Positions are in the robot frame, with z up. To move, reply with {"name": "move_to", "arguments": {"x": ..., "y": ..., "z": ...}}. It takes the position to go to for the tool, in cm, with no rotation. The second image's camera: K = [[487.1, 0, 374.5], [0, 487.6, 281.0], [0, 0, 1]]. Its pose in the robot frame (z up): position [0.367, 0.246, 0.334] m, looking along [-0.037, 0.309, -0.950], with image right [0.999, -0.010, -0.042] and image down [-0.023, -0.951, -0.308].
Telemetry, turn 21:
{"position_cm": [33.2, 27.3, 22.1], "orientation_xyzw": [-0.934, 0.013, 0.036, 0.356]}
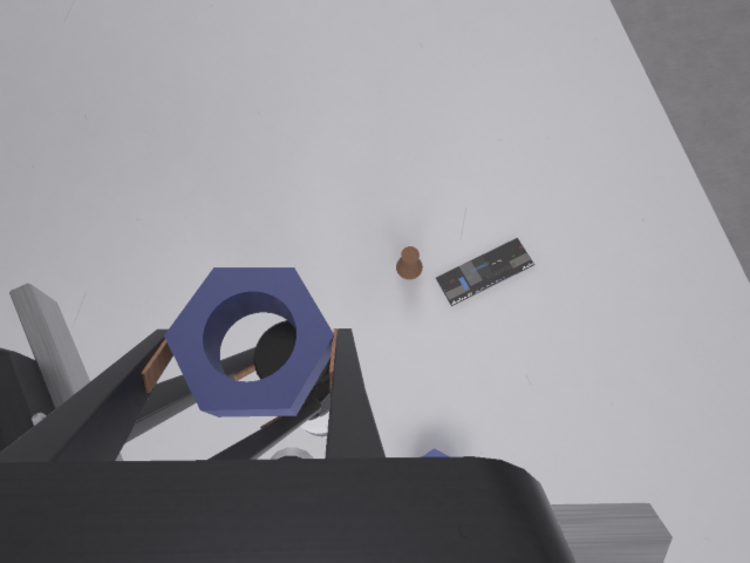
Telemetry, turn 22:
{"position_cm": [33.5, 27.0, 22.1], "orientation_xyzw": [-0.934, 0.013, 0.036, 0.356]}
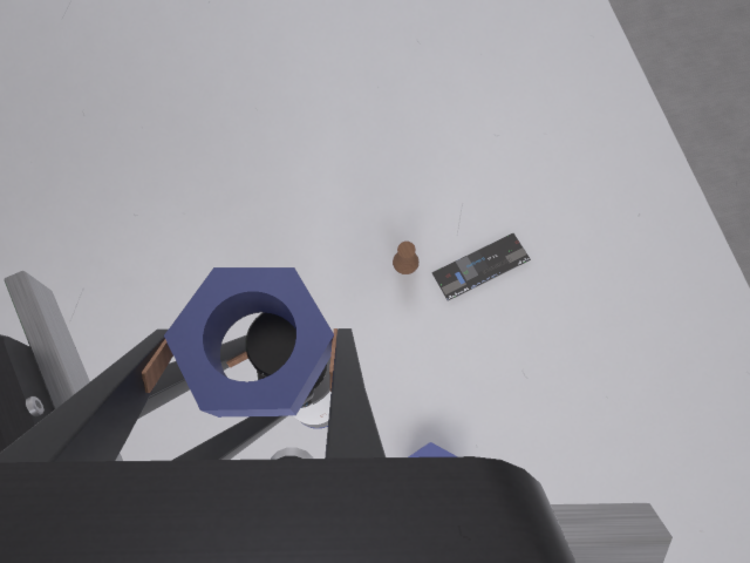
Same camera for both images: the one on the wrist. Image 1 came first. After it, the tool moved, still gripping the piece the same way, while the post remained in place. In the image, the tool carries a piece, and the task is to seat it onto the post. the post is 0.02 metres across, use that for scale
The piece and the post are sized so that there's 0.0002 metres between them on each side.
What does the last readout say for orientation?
[-0.934, 0.013, 0.036, 0.356]
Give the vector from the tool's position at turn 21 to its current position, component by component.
[0.3, -0.3, 0.0]
